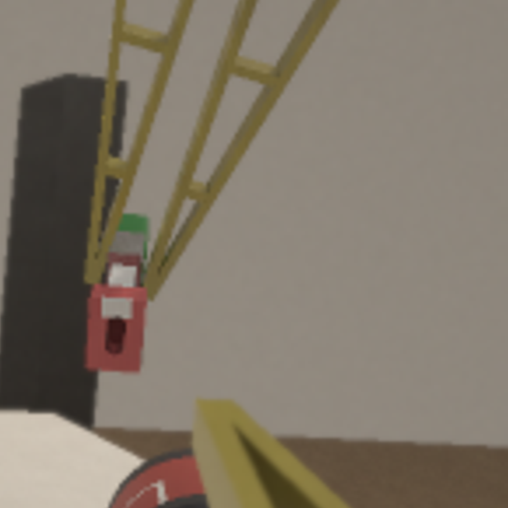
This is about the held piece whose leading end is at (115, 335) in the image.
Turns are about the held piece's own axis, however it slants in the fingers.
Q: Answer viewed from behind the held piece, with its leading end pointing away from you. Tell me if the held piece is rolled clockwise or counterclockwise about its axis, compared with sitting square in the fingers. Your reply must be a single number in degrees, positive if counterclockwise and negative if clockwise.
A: -13

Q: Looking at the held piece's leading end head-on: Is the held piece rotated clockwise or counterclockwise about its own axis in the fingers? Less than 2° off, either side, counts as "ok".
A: Counterclockwise

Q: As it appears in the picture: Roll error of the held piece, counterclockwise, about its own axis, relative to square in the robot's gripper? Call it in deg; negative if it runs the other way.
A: +13
